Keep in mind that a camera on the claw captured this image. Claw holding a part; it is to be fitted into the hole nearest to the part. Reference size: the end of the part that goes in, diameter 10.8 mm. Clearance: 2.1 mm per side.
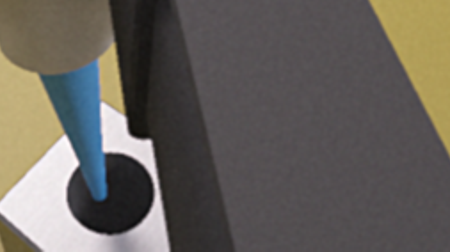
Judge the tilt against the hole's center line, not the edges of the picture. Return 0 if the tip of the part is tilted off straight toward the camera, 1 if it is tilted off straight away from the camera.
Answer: 0
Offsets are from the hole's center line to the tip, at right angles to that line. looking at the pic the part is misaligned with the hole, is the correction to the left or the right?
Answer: to the right
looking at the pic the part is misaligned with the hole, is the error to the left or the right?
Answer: to the left
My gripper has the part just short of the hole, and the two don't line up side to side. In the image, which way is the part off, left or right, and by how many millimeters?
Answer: Left, 2 mm
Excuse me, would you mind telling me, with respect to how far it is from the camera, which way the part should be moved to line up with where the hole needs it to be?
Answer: Farther from the camera
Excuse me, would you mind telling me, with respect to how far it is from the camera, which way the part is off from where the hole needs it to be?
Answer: Too near the camera
